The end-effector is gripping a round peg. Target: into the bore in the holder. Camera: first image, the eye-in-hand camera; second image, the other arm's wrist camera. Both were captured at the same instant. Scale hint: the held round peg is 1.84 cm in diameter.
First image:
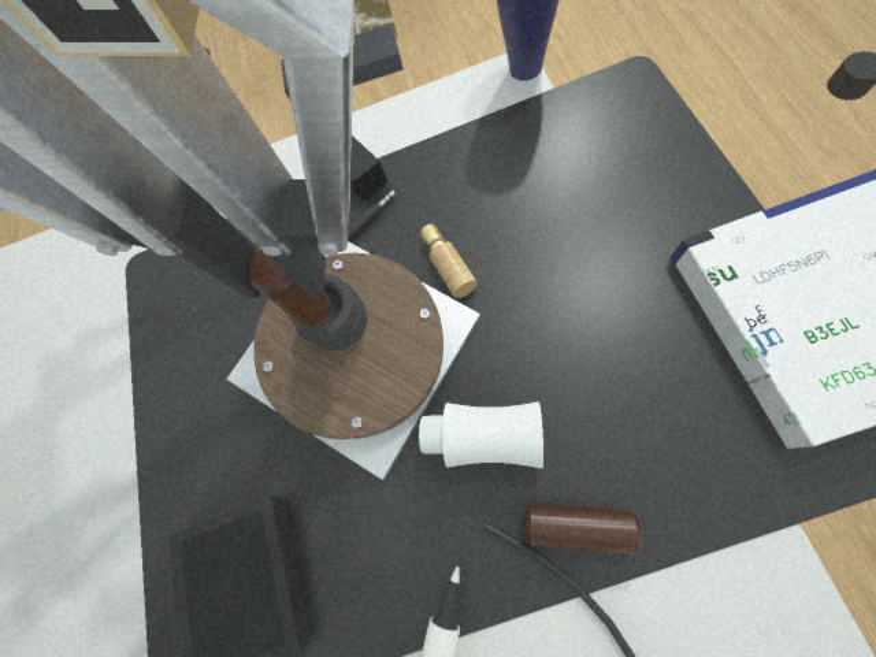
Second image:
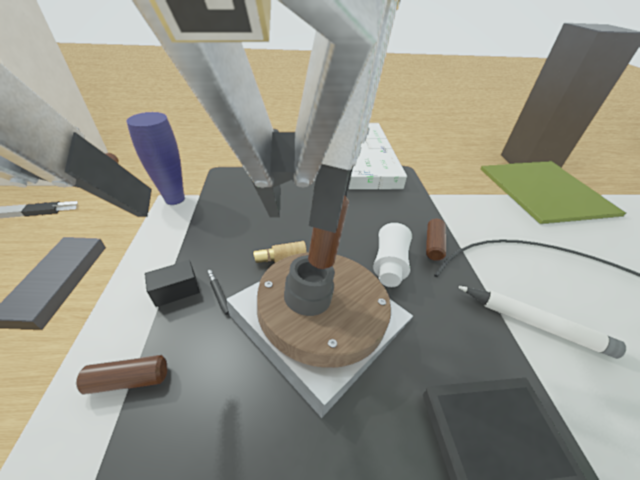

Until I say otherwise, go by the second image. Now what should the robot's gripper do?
Move the round peg 5 mm to the left. Then push it straight in.
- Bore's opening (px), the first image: (319, 303)
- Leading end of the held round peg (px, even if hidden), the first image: (312, 308)
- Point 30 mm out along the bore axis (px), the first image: (296, 281)
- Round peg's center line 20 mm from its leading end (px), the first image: (298, 293)
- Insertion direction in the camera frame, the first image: [0.03, 0.24, 0.97]
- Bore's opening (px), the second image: (312, 269)
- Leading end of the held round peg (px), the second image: (321, 261)
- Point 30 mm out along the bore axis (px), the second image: (318, 235)
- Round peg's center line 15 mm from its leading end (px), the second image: (324, 244)
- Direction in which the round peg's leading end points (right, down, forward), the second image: [-0.15, 0.81, 0.56]
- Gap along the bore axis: 9 mm
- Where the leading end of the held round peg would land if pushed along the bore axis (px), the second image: (319, 271)
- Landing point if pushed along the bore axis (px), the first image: (318, 313)

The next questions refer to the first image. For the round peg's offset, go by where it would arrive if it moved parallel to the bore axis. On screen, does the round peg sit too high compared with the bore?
No

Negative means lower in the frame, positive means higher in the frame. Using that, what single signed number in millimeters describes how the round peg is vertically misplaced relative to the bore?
-5 mm
